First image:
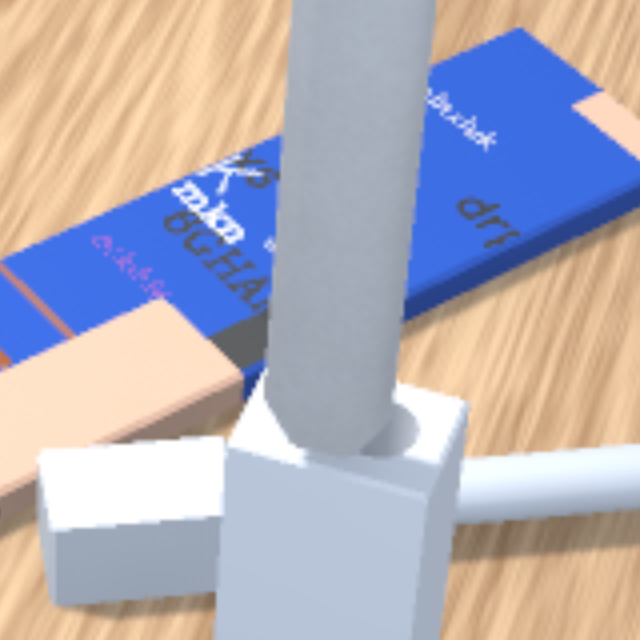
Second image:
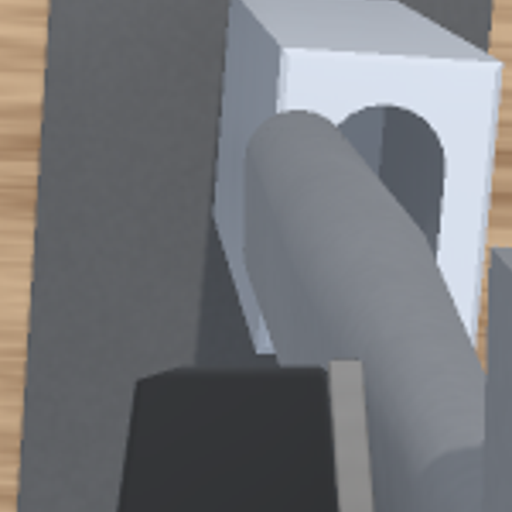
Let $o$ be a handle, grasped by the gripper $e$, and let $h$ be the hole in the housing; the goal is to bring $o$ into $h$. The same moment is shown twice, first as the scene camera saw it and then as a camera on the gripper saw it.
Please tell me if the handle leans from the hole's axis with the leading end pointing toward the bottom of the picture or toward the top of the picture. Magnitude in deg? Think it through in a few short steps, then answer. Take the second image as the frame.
Leading end at [291, 198]
50 mm back along its center line: [377, 357]
If it were straight, that would be at [377, 357]
The difference has a component of 0.0 px toward the bottom of the picture
At about 26.92 px/mm, that's 0.0 / 26.92 = 0.0 mm
Its back end leans asin(0.0 / 50) = 0° that way
Final answer: 0 degrees
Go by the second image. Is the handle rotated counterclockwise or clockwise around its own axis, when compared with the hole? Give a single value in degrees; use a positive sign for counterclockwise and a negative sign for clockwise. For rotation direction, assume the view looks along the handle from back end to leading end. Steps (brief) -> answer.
Across its leading end, its midline runs from [260, 198] to [322, 198]
Matched to the hole, that would run from [260, 196] to [322, 200]
So it's rolled about 4° counterclockwise
Final answer: 4
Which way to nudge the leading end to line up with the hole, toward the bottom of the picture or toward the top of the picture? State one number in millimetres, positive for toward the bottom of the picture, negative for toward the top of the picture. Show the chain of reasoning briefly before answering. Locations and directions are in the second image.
Leading end at [291, 198], hole at [379, 210]
Gap along the axis ≈ 2.2 mm
Pushed straight in, it lands at [288, 193]
Its miss has a component of 17.1 px toward the top of the picture
Scale that way ≈ 18.87 px/mm
Offset = 17.1 / 18.87 = 0.9 mm
Final answer: 0.9
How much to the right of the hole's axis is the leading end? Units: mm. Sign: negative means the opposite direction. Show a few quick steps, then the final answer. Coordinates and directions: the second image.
Leading end at [291, 198], hole at [379, 210]
Gap along the axis ≈ 2.2 mm
Pushed straight in, it lands at [288, 193]
Its miss has a component of 90.9 px left
Scale that way ≈ 18.75 px/mm
Offset = 90.9 / 18.75 = 4.8 mm
Final answer: -4.8
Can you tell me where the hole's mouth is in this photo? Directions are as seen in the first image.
[349, 420]
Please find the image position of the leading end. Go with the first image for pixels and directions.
[324, 438]
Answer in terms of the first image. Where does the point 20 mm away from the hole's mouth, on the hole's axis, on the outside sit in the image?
[368, 226]
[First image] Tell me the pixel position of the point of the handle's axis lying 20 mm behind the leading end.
[342, 242]
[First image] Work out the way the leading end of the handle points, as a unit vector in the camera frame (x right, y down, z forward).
[-0.02, 0.74, 0.67]
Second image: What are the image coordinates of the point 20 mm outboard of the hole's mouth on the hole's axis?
[417, 262]
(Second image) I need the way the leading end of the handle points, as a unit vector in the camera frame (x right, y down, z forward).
[0.00, -0.23, 0.97]
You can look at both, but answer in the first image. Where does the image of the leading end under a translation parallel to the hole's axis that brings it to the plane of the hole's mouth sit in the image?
[323, 459]
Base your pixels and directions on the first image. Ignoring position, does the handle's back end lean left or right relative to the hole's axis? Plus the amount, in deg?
0 degrees
